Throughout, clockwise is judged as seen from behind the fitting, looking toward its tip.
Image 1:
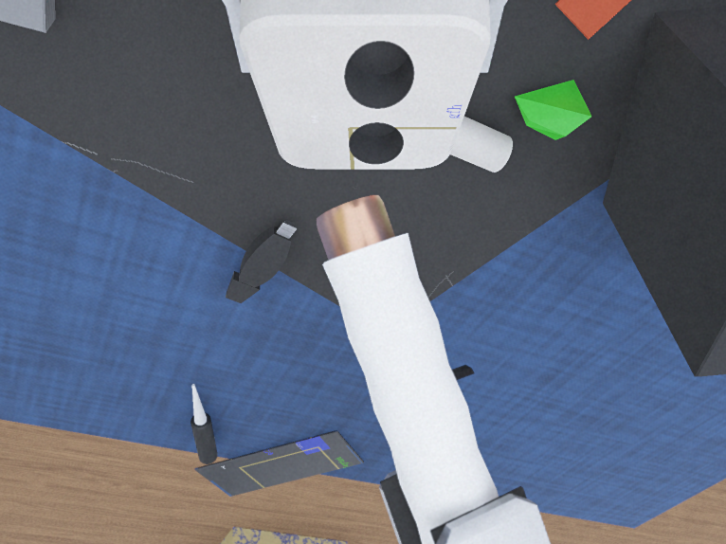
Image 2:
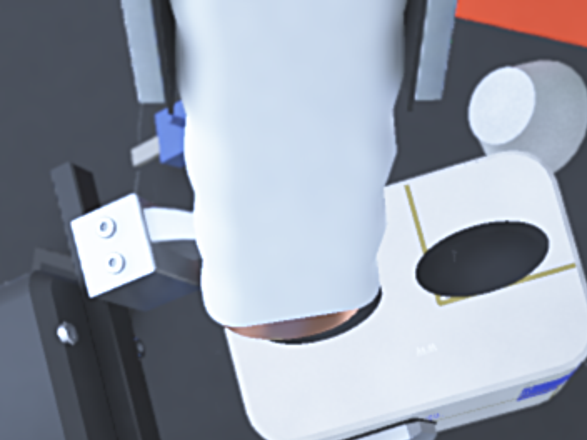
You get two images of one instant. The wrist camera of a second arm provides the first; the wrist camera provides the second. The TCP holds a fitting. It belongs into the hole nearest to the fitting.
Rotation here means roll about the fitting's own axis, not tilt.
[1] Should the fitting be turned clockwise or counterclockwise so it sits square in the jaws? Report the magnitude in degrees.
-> 10 degrees clockwise
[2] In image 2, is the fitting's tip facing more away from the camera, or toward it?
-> Away
